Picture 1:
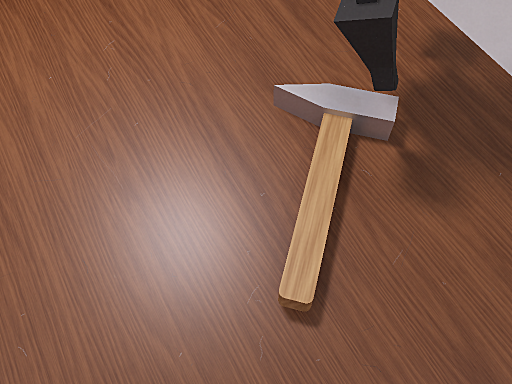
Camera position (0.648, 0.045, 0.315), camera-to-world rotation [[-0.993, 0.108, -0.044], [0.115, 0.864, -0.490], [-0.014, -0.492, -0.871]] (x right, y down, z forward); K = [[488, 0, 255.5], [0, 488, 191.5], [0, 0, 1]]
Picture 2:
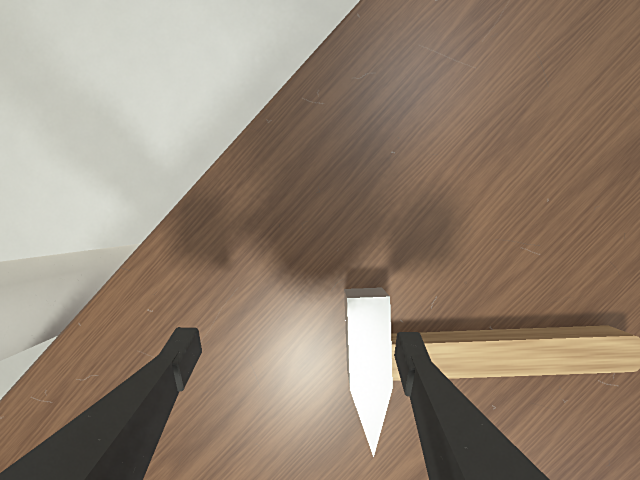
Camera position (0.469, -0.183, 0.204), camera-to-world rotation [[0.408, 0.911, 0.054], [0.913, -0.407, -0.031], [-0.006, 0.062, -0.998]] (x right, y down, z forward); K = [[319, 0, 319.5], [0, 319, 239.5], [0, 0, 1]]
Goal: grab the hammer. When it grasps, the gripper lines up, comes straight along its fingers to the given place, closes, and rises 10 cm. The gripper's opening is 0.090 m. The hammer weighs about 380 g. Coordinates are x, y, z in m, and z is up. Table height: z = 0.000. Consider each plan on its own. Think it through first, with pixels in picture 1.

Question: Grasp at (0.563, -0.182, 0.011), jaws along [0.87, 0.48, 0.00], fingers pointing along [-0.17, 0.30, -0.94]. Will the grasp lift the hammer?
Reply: Open fingertips: (291, 147) and (380, 93)
Their height above the table: 0.011 m
Way in: clear.
The fingers overlap it by 0.016 m from their tips.
Width at the pads: 0.056 m
Once gripped, the pads press on it about 15° from head-on.
Weight: about 380 g
Center of mass: (341, 117)
The pads can hold that.
Answer: Yes

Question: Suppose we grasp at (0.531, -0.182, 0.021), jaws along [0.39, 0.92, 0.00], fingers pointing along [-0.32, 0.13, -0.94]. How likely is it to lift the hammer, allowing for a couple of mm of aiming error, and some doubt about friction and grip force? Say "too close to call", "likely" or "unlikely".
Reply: Open fingertips: (369, 154) and (388, 65)
Their height above the table: 0.021 m
Way in: clear.
The fingers overlap it by 0.006 m from their tips.
Width at the pads: 0.024 m
Once gripped, the pads press on it head-on.
Weight: about 380 g
Center of mass: (341, 117)
The pads can hold that.
Answer: likely

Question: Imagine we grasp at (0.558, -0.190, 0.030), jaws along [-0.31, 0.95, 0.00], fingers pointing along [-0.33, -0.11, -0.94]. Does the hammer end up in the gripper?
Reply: Open fingertips: (316, 55) and (376, 139)
Their height above the table: 0.030 m
Way in: clear.
Between the pads: nothing. They close 0.004 m short of it.
Answer: No

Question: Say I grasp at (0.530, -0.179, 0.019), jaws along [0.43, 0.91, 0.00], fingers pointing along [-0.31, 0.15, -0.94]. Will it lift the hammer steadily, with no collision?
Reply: Open fingertips: (368, 159) and (392, 70)
Their height above the table: 0.019 m
Way in: clear.
The fingers overlap it by 0.008 m from their tips.
Width at the pads: 0.024 m
Once gripped, the pads press on it head-on.
Weight: about 380 g
Center of mass: (341, 117)
The pads can hold that.
Answer: Yes.
